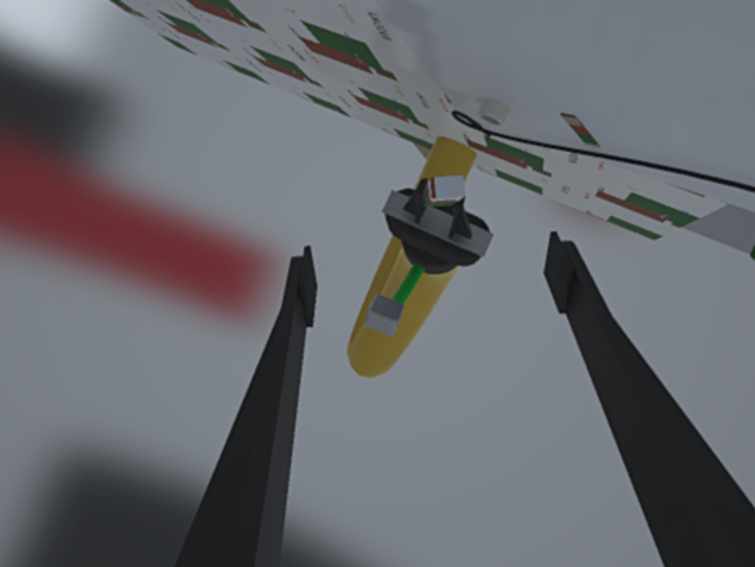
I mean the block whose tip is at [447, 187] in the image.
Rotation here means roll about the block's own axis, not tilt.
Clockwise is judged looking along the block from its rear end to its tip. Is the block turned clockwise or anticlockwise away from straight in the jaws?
clockwise
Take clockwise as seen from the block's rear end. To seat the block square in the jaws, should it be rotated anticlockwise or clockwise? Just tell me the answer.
anticlockwise
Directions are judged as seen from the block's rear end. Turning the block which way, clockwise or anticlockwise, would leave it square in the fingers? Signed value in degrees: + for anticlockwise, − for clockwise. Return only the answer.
30
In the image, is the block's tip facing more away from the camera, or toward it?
toward
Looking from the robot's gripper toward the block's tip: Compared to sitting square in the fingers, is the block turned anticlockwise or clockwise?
clockwise
